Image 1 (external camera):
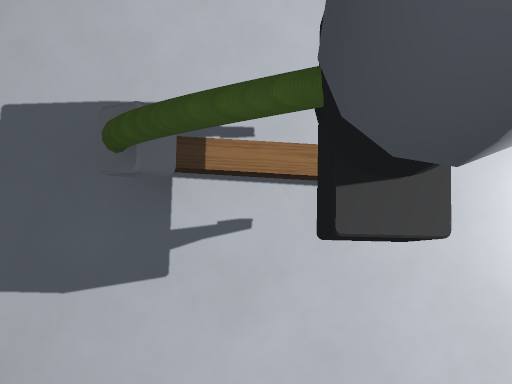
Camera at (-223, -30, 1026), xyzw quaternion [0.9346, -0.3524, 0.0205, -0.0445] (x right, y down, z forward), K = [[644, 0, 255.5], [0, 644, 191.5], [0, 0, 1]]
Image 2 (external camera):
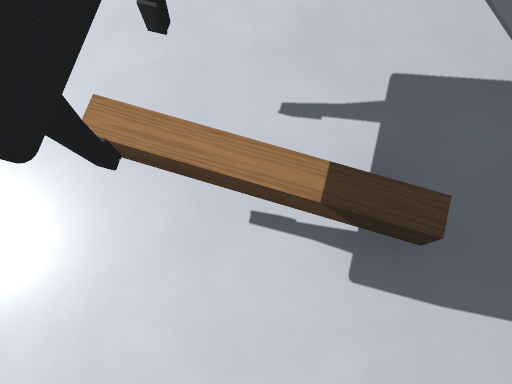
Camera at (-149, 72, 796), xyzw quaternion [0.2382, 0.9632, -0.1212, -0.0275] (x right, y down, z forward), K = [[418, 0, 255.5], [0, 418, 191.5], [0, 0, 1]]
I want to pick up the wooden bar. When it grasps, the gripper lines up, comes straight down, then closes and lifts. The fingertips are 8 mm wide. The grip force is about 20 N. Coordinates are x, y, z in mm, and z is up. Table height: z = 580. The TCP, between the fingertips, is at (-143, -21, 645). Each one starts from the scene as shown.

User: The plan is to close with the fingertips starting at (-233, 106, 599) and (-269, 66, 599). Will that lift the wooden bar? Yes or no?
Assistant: No

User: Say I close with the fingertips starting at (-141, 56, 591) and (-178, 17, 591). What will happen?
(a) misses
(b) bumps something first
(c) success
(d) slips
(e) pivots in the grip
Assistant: b

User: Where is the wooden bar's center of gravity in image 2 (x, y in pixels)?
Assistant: (259, 171)
